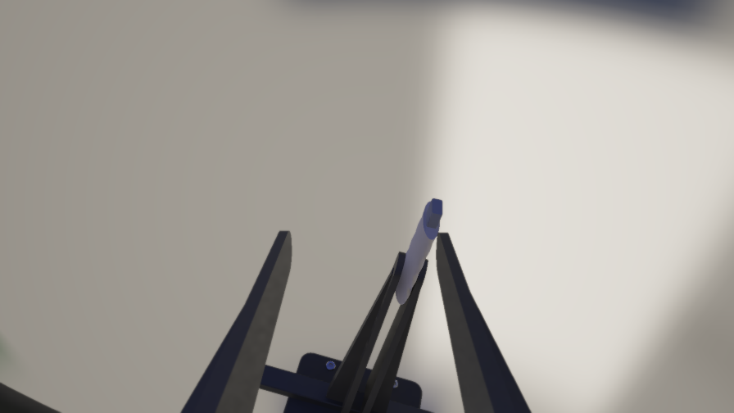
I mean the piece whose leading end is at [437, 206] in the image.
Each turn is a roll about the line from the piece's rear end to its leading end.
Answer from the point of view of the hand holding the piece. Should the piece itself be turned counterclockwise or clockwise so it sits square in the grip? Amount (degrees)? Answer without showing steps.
7 deg counterclockwise

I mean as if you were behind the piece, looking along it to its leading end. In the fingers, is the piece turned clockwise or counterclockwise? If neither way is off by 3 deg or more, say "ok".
clockwise
